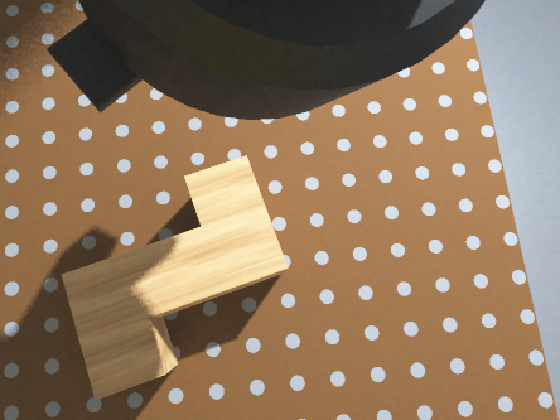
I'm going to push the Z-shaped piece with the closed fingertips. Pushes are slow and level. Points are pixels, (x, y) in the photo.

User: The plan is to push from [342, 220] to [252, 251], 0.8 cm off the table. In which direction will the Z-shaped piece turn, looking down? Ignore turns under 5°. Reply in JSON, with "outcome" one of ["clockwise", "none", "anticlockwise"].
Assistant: {"outcome": "none"}
